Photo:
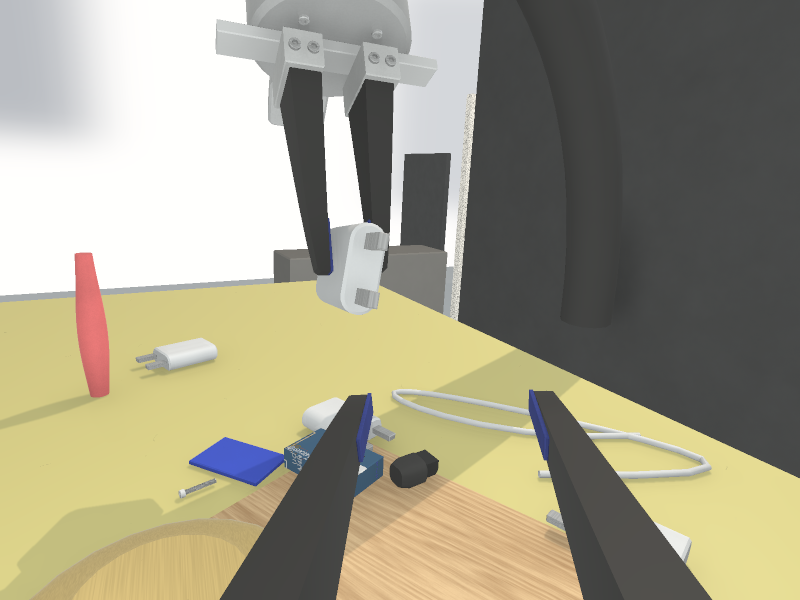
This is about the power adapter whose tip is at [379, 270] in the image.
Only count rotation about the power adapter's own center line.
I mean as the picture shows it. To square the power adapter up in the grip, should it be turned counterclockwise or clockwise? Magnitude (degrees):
counterclockwise, 10 degrees
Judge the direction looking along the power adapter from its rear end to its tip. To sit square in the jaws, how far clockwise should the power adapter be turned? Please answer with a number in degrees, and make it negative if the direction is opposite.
+10
